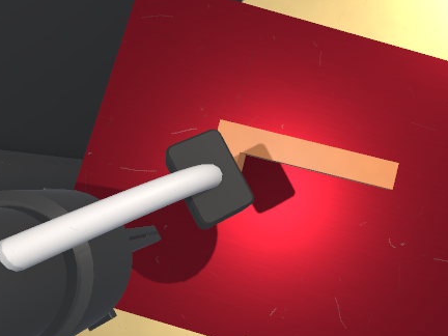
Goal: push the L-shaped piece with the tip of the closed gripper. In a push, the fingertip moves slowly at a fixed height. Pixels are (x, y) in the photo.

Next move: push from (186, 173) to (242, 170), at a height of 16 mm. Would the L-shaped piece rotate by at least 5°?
No.
